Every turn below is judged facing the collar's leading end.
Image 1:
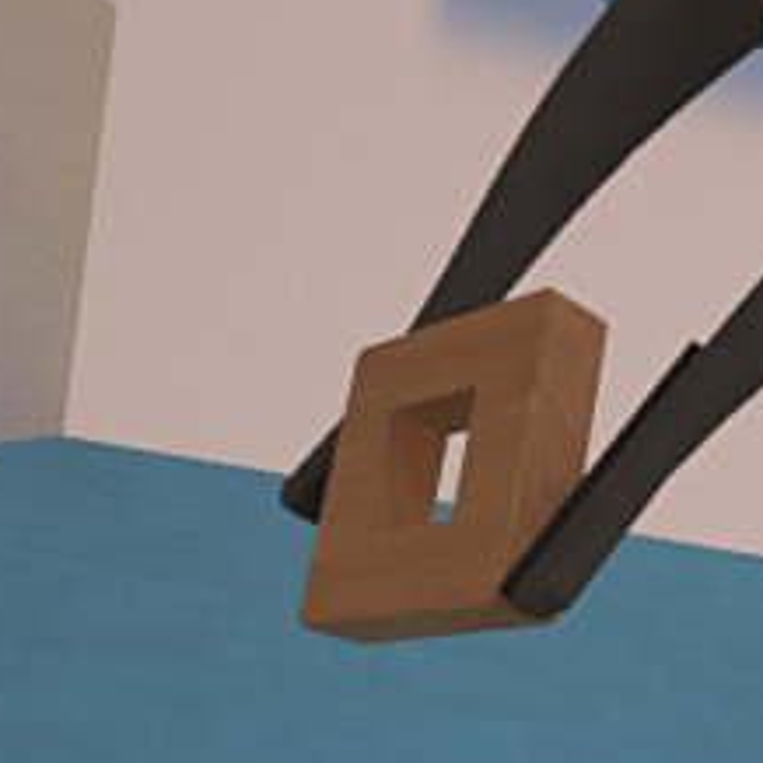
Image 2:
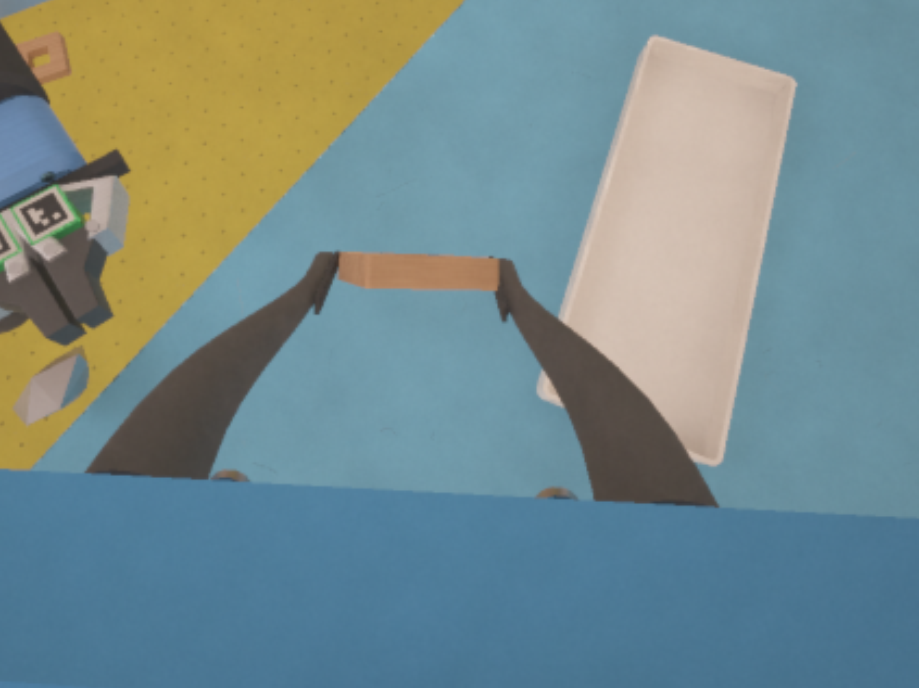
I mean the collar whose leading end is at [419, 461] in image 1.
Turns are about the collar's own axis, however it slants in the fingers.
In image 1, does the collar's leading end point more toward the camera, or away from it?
Toward
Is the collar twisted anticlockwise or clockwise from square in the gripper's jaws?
Anticlockwise
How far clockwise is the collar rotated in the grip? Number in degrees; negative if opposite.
-19
